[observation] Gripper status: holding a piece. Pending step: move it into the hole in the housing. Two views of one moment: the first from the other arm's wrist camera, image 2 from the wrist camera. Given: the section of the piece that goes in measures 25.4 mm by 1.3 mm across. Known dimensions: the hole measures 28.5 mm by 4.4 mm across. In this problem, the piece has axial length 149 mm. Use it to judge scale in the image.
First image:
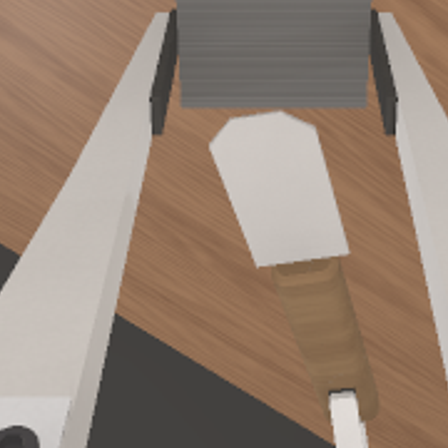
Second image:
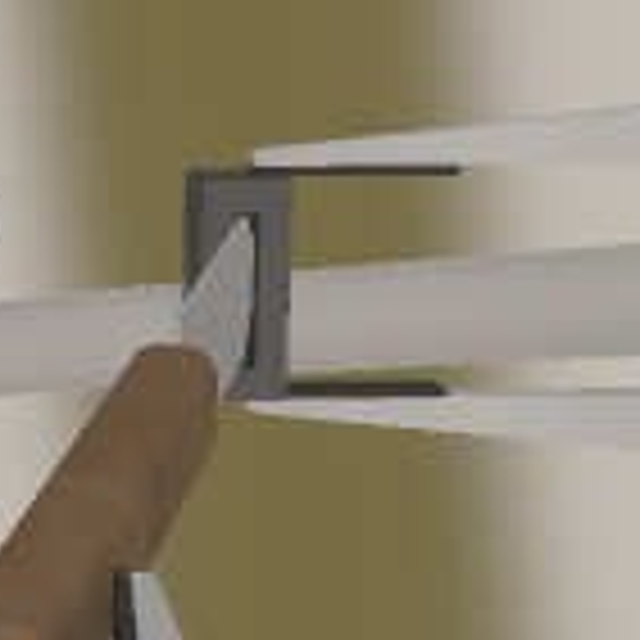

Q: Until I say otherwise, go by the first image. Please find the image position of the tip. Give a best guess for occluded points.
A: [254, 115]

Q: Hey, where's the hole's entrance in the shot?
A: [273, 88]

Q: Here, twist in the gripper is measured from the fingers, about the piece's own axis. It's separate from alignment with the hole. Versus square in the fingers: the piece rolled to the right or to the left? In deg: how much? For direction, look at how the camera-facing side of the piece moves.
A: Left, 2 deg

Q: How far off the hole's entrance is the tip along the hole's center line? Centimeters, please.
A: 0.7 cm

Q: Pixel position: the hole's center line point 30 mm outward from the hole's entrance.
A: [273, 198]

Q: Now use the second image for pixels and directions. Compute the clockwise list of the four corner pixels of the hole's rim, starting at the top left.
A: [235, 213], [260, 213], [255, 370], [231, 370]

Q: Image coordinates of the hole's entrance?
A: [245, 293]

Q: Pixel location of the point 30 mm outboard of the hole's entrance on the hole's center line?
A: [267, 315]

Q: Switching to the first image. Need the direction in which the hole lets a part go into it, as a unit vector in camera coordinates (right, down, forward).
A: [0.00, -0.90, -0.43]

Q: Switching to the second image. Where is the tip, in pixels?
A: [251, 273]

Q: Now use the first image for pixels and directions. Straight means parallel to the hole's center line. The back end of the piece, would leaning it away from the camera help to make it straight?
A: No

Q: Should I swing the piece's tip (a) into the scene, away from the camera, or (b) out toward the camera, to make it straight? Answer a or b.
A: a

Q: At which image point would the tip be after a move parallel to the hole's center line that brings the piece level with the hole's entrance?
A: [254, 88]

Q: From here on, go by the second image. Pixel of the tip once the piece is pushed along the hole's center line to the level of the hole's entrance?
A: [246, 269]

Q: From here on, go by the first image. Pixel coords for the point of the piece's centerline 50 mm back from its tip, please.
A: [295, 237]

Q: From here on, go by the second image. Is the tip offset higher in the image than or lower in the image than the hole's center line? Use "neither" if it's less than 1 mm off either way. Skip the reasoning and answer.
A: Higher
